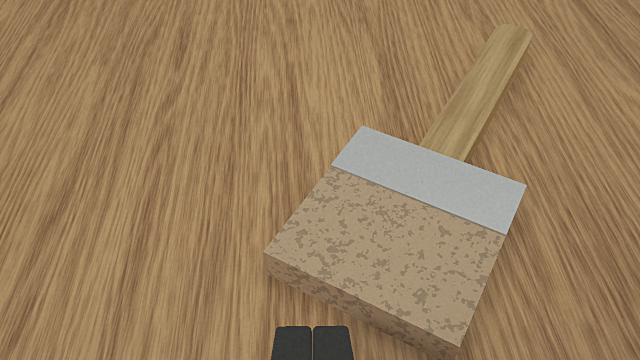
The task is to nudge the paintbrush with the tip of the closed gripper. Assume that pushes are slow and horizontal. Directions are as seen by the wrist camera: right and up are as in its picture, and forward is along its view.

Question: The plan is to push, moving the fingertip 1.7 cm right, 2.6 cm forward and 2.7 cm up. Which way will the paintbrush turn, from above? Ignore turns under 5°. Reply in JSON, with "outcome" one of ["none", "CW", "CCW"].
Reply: {"outcome": "none"}

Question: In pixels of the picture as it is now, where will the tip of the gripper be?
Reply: [363, 247]

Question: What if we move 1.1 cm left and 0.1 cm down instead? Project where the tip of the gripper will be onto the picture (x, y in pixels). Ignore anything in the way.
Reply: [271, 358]
